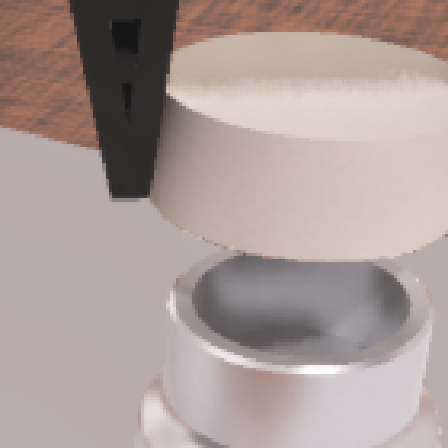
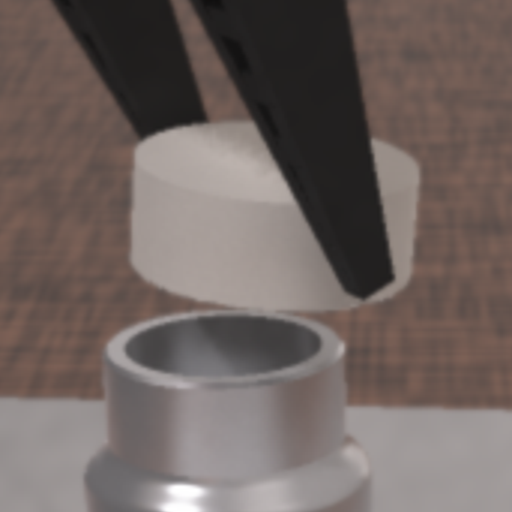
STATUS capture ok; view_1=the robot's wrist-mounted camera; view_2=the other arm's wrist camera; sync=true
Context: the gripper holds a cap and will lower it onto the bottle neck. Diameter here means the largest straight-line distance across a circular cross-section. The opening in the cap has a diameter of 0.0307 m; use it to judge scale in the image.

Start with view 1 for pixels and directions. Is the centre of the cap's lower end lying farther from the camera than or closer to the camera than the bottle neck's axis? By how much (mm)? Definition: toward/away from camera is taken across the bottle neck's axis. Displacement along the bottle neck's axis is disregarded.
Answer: 6.6 mm farther
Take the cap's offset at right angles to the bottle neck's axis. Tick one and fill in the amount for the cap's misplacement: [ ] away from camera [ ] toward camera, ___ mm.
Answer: Away from camera, 6.6 mm
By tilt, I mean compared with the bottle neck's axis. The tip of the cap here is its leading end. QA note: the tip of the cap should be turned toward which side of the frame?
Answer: Right
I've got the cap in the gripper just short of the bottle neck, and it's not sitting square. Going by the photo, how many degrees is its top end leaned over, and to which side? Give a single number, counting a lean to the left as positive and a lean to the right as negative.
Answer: -2.9°
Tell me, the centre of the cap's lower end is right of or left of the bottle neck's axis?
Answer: Left
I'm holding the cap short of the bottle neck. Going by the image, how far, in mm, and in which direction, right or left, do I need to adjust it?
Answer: 1.3 mm, right
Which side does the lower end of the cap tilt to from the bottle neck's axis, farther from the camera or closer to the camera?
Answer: Closer
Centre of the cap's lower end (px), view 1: [299, 198]
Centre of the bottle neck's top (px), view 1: [300, 299]
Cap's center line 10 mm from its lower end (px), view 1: [313, 109]
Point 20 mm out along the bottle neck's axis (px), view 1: [319, 128]
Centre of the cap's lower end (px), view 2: [270, 265]
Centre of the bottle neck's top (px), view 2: [223, 345]
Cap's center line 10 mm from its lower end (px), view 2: [275, 185]
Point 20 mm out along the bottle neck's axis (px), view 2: [217, 183]
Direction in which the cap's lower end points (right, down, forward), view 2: [-0.06, 0.90, 0.43]
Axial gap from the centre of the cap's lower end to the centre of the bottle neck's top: 8.9 mm
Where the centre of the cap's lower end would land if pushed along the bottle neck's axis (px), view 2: [272, 336]
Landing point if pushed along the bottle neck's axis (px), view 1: [291, 269]
